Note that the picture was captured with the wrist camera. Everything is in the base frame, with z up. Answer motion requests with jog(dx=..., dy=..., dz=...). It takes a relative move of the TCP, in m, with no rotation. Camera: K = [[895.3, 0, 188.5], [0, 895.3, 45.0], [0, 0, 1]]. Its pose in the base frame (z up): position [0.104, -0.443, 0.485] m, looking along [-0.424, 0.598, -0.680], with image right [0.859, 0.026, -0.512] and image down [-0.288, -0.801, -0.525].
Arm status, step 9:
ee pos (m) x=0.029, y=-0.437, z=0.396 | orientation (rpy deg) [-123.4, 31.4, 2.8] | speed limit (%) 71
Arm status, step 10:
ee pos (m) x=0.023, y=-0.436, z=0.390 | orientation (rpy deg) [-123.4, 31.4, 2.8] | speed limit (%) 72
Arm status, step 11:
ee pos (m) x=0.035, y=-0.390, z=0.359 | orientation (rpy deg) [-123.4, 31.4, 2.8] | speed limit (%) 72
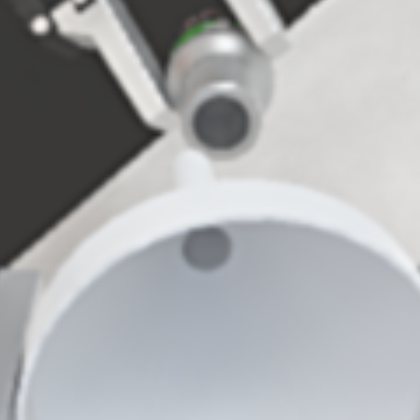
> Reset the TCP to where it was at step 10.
jog(dx=-0.012, dy=-0.046, dz=0.031)

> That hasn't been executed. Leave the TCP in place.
jog(dx=0.000, dy=0.000, dz=0.000)

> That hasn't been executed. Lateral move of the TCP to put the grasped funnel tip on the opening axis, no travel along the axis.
jog(dx=0.008, dy=0.003, dz=0.000)

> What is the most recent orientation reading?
[-123.4, 31.4, 2.8]
